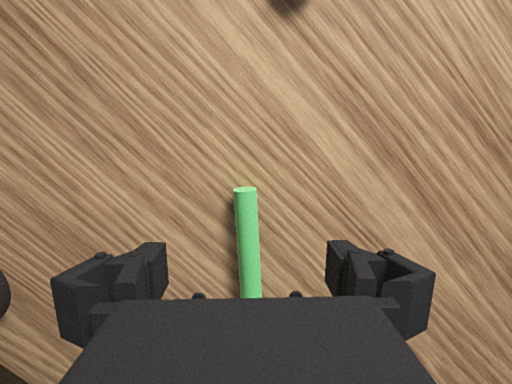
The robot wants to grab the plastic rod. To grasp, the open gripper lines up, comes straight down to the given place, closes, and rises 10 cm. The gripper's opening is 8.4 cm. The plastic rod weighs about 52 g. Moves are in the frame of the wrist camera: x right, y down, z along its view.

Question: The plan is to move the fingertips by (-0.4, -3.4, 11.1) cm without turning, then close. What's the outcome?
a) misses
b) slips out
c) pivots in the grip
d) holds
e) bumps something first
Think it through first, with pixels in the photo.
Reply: Open fingertips: (201, 195) and (291, 195)
Their height above the table: 0.7 cm
Way in: clear.
The fingers overlap it by 1.4 cm from their tips.
Width at the pads: 2.1 cm
Once gripped, the pads press on it head-on.
Weight: about 52 g
Center of mass: (249, 268), 7.3 cm horizontally from the middle of where it's gripped
The pads can hold that.
Answer: d

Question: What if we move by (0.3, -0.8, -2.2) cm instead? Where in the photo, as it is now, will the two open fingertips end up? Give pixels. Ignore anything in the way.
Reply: (158, 257) and (344, 255)

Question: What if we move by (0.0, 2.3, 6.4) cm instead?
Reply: (194, 270) and (304, 269)

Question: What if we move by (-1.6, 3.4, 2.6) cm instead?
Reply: (156, 306) and (290, 303)

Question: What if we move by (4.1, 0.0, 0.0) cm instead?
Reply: (244, 263) and (400, 260)
